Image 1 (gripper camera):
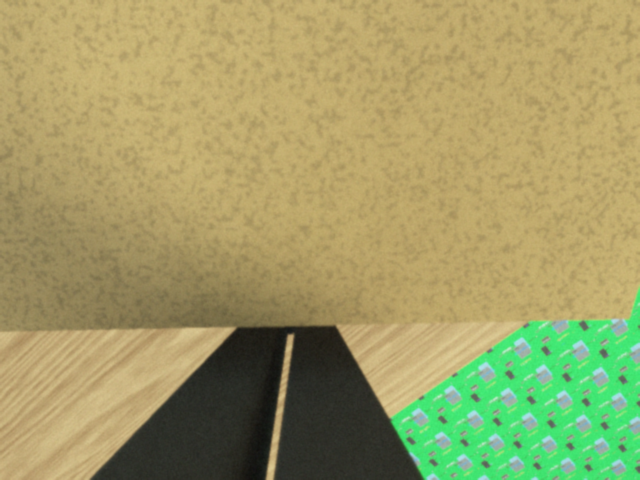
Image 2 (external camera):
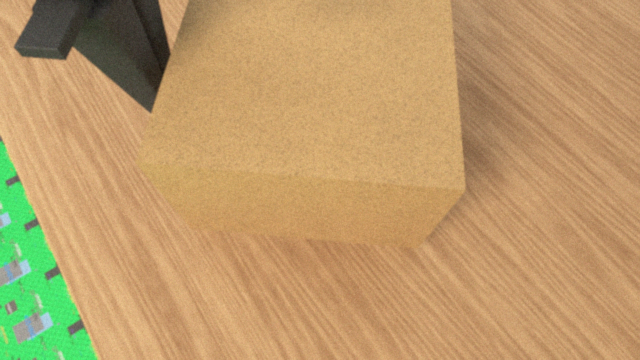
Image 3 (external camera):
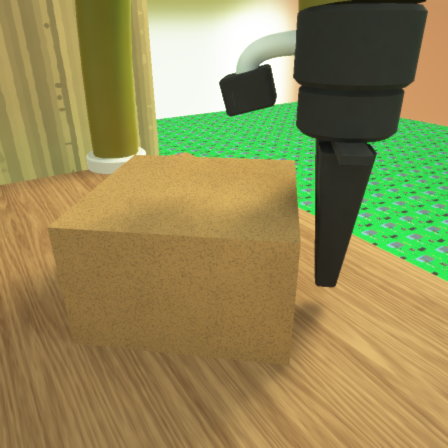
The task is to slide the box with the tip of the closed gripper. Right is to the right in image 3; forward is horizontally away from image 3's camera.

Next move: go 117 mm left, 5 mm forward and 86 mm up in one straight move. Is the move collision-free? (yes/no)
no
